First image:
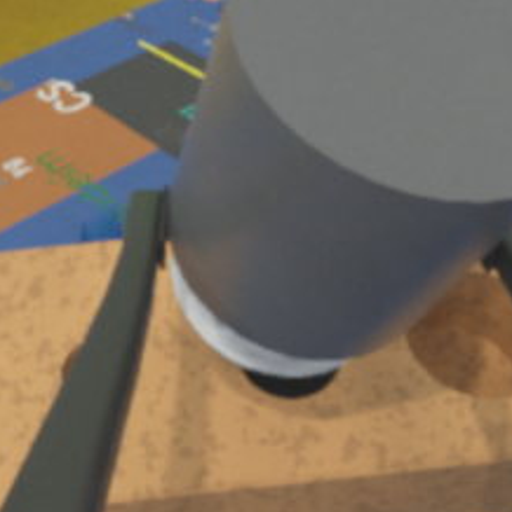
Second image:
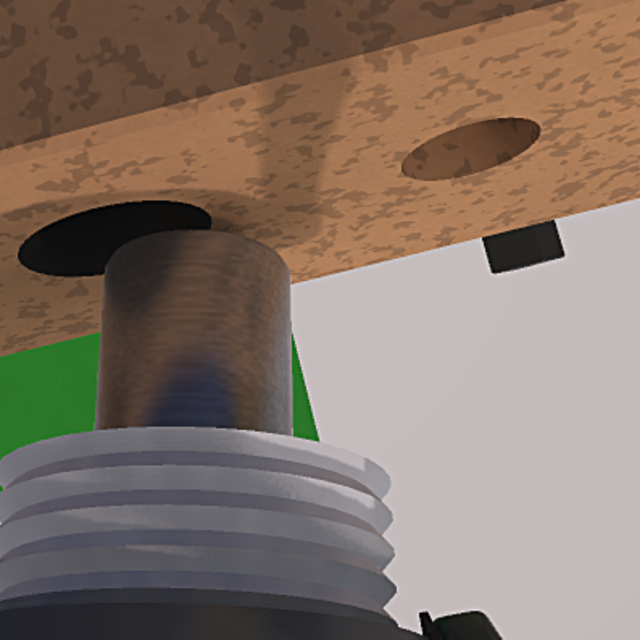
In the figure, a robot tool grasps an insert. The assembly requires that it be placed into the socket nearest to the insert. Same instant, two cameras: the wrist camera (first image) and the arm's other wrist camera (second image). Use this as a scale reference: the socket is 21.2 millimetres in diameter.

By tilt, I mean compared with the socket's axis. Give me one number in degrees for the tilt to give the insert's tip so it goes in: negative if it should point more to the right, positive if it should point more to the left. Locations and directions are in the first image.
-13°

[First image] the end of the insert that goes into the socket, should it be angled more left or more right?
right

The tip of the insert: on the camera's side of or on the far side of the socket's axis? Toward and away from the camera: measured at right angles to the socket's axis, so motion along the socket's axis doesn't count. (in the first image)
far side

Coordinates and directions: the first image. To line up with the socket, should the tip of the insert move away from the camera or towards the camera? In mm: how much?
towards, 4 mm

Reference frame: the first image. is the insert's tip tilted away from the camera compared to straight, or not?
yes

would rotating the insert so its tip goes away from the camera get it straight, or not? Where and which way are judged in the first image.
no

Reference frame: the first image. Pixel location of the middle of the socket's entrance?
(288,351)

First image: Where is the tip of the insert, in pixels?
(248,323)

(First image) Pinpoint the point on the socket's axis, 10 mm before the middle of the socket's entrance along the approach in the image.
(291,326)

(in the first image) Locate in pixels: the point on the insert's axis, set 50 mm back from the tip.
(326,192)

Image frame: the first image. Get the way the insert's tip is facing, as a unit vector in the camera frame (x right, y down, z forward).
[-0.17, 0.50, 0.85]

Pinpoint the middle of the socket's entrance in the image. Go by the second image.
(115,240)

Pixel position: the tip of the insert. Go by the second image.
(197,268)

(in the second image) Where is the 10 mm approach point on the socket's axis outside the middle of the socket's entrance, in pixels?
(132,329)

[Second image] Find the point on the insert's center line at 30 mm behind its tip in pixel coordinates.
(190,549)

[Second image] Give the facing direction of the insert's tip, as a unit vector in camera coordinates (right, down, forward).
[0.03, -0.87, 0.49]

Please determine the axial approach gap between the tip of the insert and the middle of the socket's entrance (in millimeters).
3 mm

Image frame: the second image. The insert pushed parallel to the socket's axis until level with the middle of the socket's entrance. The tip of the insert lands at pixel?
(191,239)

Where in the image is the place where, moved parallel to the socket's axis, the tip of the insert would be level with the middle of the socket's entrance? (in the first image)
(248,332)
